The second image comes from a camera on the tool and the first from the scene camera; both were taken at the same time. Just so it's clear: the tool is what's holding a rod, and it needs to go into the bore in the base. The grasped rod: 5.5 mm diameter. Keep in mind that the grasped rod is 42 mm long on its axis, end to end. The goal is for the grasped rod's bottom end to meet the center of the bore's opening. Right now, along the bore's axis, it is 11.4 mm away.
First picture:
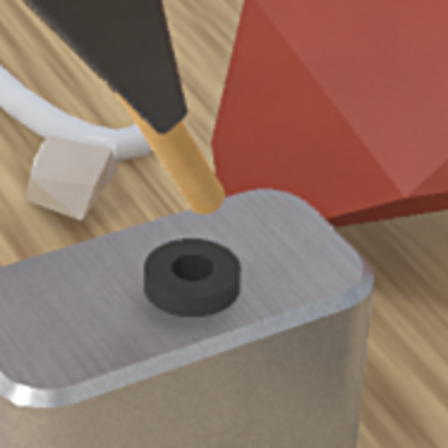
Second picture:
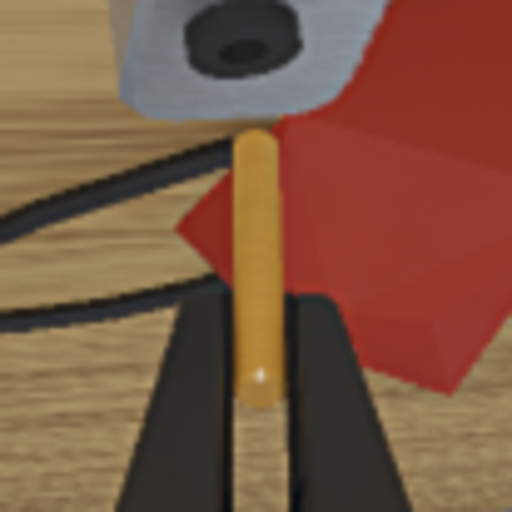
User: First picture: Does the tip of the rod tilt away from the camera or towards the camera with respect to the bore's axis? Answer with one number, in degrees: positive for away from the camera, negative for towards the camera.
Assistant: +25
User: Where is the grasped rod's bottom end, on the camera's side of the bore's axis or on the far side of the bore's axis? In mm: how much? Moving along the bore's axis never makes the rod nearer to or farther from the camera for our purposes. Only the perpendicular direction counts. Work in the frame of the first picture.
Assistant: 1.3 mm to the far side
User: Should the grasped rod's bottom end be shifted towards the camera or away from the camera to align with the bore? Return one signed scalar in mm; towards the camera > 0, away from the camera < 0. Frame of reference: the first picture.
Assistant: +1.3
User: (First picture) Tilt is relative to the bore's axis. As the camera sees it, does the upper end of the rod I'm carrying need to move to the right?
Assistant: Yes
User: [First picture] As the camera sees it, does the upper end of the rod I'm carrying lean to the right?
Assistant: No
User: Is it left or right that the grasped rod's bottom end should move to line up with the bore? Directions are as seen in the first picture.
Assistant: Left
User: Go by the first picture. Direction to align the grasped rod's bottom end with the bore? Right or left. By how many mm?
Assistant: 1.9 mm left
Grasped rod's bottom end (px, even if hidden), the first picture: [207, 200]
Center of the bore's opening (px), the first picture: [192, 267]
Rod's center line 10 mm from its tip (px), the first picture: [186, 165]
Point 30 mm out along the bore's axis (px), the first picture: [196, 95]
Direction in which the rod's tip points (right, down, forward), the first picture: [0.27, 0.45, 0.85]
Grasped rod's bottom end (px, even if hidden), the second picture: [255, 145]
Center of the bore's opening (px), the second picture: [244, 52]
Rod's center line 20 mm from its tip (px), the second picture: [257, 252]
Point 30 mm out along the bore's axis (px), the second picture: [278, 282]
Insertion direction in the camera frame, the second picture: [-0.12, -0.94, 0.32]
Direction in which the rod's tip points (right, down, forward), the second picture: [0.01, -0.67, 0.74]
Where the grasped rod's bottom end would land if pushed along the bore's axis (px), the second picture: [243, 61]
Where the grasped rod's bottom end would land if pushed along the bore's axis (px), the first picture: [205, 262]
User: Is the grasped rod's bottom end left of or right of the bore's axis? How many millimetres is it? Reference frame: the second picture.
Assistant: 0.4 mm left
